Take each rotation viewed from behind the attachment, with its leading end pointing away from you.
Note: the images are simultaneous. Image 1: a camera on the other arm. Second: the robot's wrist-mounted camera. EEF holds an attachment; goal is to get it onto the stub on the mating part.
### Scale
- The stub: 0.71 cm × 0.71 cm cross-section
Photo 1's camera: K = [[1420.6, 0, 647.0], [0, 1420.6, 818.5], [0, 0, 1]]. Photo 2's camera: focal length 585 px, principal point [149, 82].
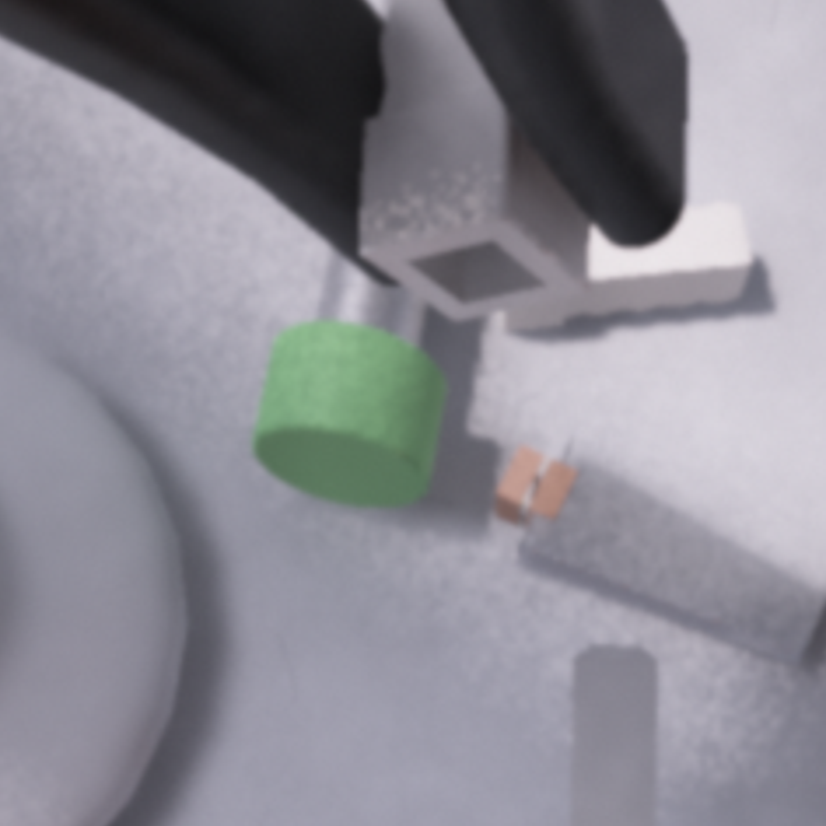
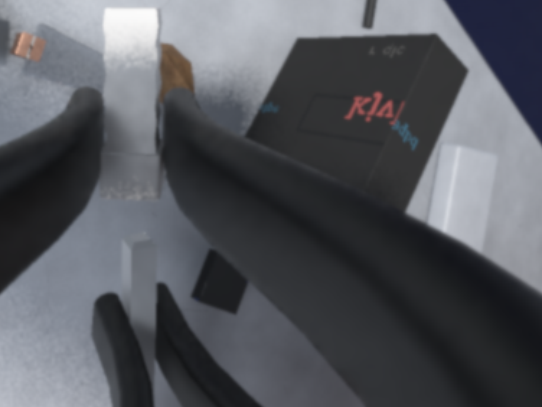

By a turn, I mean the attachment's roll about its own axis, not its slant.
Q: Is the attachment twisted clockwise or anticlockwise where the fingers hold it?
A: clockwise
